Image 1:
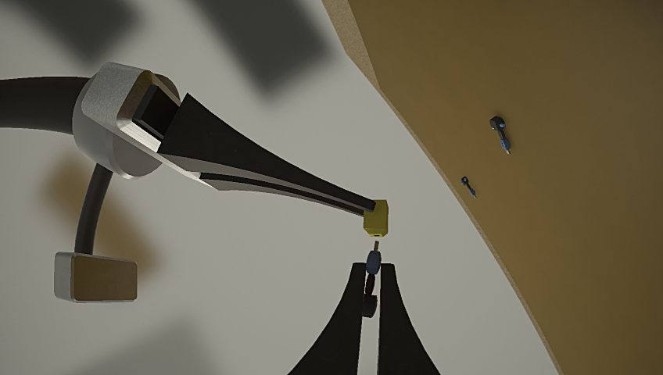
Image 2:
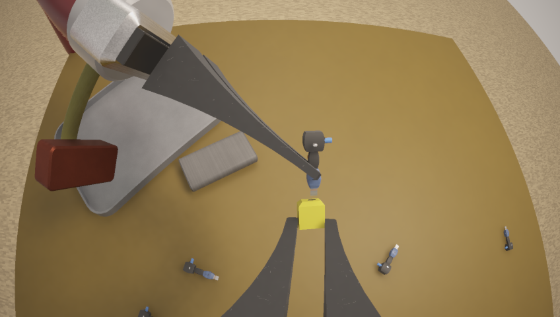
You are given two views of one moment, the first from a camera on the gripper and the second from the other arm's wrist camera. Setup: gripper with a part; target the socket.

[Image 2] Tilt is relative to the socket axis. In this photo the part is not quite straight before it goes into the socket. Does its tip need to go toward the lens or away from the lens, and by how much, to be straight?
Toward the lens, 7°

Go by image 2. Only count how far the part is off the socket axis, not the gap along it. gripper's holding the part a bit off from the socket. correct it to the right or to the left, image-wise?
to the left

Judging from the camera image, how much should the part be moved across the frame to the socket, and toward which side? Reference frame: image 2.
1 mm toward the left
